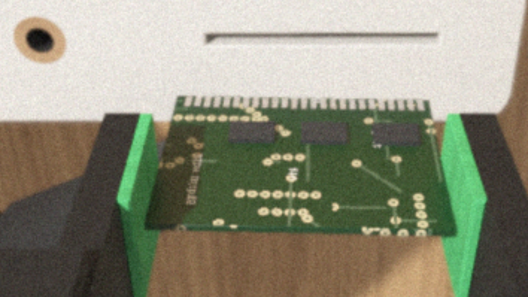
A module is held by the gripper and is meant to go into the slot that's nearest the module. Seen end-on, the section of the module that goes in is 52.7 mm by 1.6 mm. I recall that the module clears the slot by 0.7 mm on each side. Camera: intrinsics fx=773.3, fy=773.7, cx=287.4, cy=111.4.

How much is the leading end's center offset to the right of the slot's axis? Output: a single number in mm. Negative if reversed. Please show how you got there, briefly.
Leading end at (302, 100), slot at (322, 39)
Gap along the axis ≈ 21.9 mm
Pushed straight in, it lands at (303, 50)
Its miss has a component of 18.2 px left
Scale that way ≈ 4.3 px/mm
Offset = 18.2 / 4.3 = 4.2 mm
Answer: -4.2
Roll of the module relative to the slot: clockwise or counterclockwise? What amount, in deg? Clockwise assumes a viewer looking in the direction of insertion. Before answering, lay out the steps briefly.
Across its leading end, its midline runs from (180, 98) to (425, 102)
Matched to the slot, that would run from (180, 100) to (425, 100)
So it's rolled about 1° clockwise
Answer: clockwise, 1°
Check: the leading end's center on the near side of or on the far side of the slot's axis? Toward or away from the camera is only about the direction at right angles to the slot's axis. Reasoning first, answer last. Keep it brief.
Leading end at (302, 100), slot at (322, 39)
Gap along the axis ≈ 21.9 mm
Pushed straight in, it lands at (303, 50)
Its miss has a component of 10.3 px to the far side
Scale that way ≈ 3.81 px/mm
Offset = 10.3 / 3.81 = 2.7 mm
Answer: far side
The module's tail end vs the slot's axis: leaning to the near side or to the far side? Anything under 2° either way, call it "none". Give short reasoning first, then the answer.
If it were straight, the module would be seen about 32° from end-on
It's seen about 35° from end-on
Its tail end leans 35 - 32 = 3° to the far side, so its leading end points to the near side
Answer: far side
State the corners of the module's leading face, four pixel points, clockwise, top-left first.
(180, 95), (425, 99), (424, 105), (180, 101)
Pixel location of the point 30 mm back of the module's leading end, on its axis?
(299, 196)
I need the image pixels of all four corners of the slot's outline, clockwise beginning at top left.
(205, 34), (440, 33), (438, 45), (206, 45)
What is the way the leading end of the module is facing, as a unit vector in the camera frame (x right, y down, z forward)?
[0.03, -0.58, 0.81]
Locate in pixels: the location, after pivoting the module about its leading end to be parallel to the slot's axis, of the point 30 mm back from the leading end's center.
(300, 190)
